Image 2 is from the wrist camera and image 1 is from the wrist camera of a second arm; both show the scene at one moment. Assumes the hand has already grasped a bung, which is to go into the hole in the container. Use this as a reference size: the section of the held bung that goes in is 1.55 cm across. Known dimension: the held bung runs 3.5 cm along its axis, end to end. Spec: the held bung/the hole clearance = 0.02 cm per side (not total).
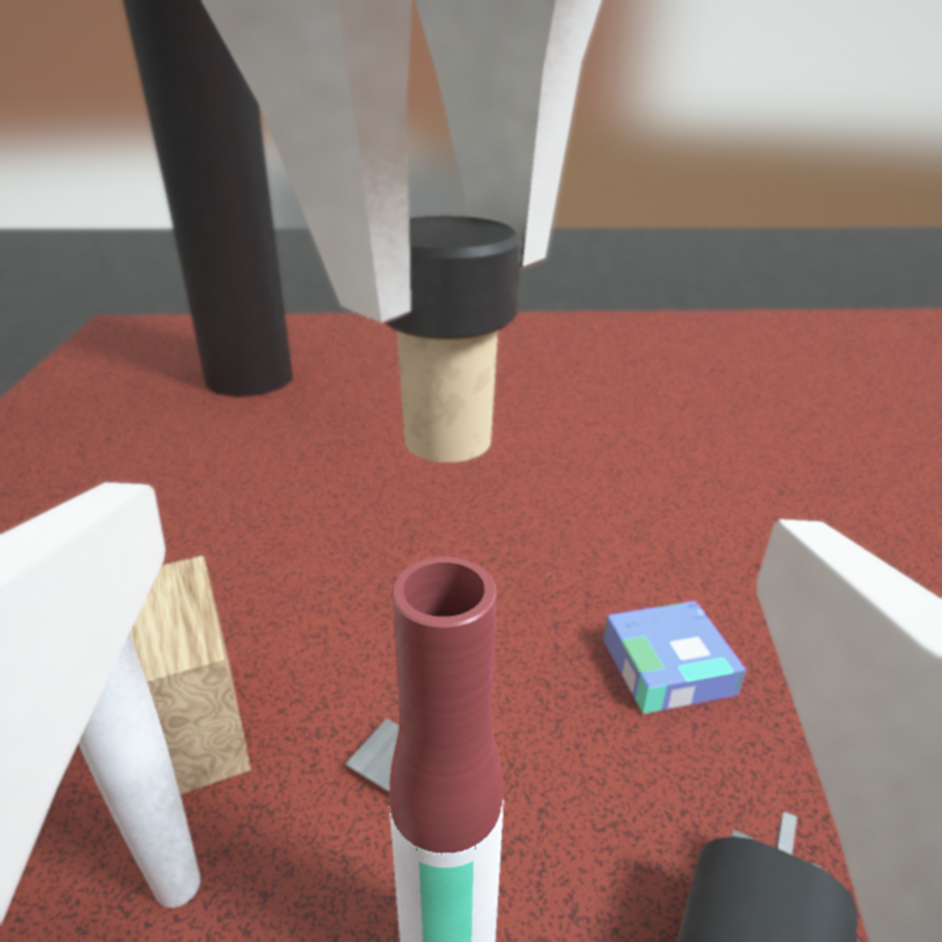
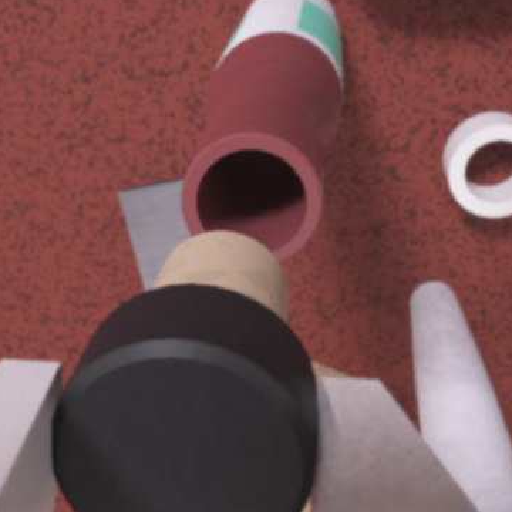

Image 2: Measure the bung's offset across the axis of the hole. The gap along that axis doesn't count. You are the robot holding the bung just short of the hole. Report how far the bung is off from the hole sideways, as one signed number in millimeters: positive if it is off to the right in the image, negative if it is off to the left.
-1 mm
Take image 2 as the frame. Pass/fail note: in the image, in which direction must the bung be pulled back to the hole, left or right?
Right
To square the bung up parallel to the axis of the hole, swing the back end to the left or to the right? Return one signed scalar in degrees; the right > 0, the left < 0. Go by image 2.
0
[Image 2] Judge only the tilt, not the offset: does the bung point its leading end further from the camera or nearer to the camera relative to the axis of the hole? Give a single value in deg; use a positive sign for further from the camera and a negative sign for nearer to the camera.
0
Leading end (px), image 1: x=447, y=440
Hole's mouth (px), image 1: x=444, y=588
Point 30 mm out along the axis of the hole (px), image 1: x=442, y=455
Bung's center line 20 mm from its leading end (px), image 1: x=447, y=327
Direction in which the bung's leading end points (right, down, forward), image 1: [-0.01, 0.85, 0.53]
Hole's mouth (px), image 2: x=251, y=203
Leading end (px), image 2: x=222, y=292
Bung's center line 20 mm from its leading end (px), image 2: x=200, y=378
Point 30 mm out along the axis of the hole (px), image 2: x=231, y=286
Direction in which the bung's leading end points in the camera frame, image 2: [0.12, -0.43, 0.89]
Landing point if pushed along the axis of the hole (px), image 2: x=246, y=200
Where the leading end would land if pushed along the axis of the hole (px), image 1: x=448, y=587
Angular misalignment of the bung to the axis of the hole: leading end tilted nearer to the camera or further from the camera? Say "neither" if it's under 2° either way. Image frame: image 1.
neither
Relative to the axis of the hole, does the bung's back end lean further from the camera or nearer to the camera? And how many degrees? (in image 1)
0°
